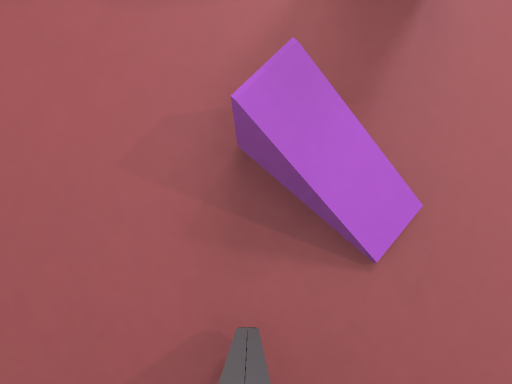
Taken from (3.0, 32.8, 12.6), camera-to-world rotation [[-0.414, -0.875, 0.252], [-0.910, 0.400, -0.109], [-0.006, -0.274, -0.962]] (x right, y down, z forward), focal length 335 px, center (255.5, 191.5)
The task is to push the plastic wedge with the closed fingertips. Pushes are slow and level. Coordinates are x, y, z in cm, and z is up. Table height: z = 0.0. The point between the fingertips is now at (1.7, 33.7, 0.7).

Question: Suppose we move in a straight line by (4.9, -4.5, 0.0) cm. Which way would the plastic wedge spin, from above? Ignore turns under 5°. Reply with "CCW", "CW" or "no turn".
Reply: no turn

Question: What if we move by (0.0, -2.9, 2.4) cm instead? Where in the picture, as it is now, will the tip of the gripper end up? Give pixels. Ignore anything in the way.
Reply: (341, 300)
